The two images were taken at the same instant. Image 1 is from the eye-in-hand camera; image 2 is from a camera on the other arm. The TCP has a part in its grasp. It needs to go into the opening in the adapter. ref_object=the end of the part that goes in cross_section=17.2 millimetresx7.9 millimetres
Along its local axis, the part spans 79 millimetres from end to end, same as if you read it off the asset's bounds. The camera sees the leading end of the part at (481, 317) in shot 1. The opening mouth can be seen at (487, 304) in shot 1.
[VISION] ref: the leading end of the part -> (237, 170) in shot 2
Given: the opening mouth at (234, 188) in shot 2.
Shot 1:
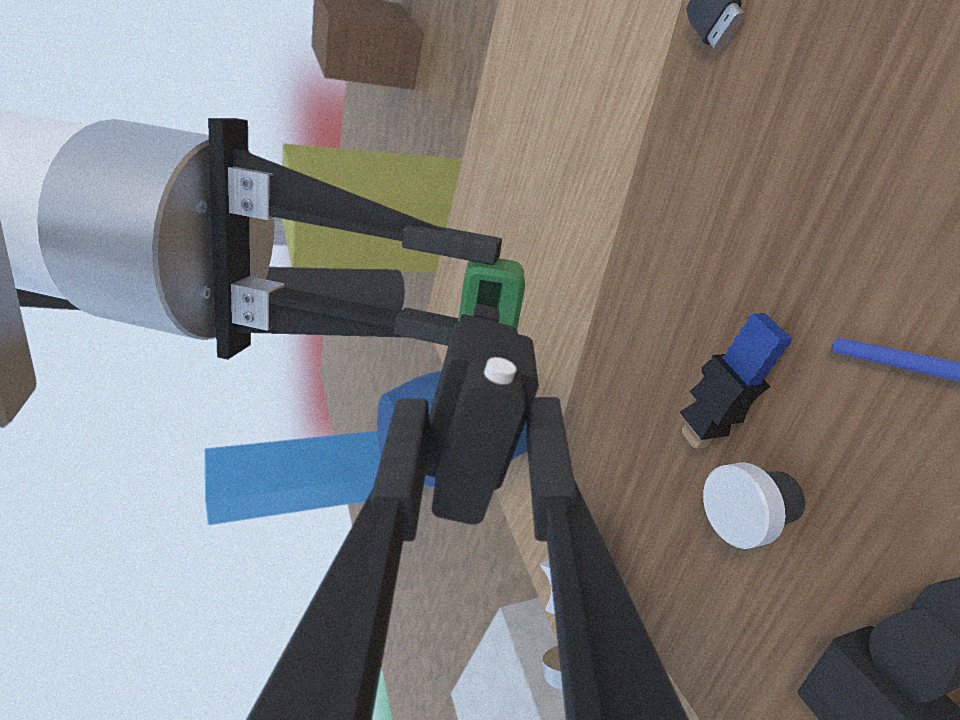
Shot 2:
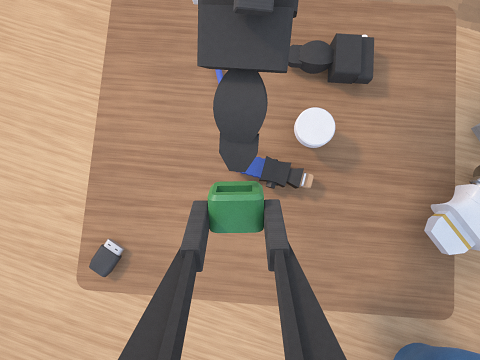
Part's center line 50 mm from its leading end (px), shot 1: (478, 393)
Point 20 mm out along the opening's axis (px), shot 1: (486, 323)
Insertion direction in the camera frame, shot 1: [0.05, -0.40, 0.92]
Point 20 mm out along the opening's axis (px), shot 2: (233, 148)
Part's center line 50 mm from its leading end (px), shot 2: (244, 57)
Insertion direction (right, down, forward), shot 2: [0.03, 0.94, 0.33]
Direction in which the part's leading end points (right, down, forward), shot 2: [-0.06, 0.95, 0.31]
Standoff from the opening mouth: 9.8 mm
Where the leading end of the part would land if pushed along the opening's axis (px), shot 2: (238, 189)
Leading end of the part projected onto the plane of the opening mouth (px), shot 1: (482, 308)
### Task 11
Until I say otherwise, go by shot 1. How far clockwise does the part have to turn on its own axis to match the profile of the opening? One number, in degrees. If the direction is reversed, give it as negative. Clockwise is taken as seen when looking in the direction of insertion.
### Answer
-7
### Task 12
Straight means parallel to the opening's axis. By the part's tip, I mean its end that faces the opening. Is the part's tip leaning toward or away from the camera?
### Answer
It's leaning toward the camera.
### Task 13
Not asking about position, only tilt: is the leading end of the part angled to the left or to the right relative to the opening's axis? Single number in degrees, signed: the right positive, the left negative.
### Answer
-2
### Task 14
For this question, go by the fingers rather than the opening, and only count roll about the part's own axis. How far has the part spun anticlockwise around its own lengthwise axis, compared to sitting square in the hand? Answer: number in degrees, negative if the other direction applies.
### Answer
-17
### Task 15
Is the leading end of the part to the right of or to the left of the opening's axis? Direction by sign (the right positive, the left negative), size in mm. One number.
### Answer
-1.8
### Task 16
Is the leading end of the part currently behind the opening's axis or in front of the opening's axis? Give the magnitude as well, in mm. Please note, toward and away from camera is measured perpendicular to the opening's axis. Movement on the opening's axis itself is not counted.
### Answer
Behind, 1.7 mm
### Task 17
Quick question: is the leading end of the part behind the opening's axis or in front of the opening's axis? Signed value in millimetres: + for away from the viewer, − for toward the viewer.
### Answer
1.7
